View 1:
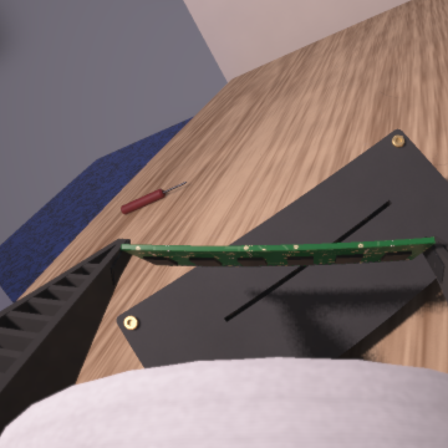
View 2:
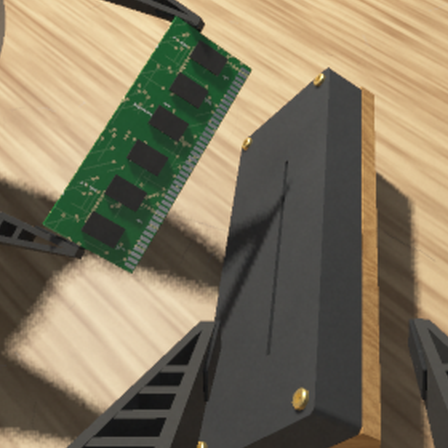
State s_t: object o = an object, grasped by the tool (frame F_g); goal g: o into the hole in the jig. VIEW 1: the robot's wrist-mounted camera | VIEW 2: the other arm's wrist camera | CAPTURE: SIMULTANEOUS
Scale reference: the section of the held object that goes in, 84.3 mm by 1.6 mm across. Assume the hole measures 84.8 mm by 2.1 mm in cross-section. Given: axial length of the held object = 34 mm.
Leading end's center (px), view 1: [282, 263]
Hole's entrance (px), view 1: [312, 260]
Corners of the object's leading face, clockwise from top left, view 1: [162, 261], [405, 255], [405, 260], [162, 265]
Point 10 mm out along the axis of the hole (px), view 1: [313, 254]
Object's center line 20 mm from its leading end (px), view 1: [278, 255]
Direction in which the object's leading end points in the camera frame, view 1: [0.07, 0.42, 0.91]
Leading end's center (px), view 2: [194, 167]
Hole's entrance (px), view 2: [278, 247]
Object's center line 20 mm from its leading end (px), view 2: [146, 137]
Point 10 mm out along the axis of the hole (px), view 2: [256, 235]
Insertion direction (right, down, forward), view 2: [0.77, 0.49, 0.42]
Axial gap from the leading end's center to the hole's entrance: 38.9 mm
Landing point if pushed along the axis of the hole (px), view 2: [280, 214]
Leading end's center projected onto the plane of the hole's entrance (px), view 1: [281, 283]
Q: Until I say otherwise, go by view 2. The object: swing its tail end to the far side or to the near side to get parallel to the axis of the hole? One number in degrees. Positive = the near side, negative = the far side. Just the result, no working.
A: 5
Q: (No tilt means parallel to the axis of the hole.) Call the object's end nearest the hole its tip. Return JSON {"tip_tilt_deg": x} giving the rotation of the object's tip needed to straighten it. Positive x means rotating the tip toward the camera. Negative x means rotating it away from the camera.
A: {"tip_tilt_deg": -5}
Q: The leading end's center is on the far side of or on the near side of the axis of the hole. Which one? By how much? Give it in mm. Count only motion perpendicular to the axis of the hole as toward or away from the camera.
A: 11.0 mm to the far side
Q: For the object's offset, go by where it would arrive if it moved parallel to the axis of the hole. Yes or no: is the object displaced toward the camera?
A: No
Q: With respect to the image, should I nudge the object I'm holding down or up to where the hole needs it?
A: down
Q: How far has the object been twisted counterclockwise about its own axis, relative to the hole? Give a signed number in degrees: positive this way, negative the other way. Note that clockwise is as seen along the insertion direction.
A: -35
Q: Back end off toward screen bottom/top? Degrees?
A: Toward screen top, 3°
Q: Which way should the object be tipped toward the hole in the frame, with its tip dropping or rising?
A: rising
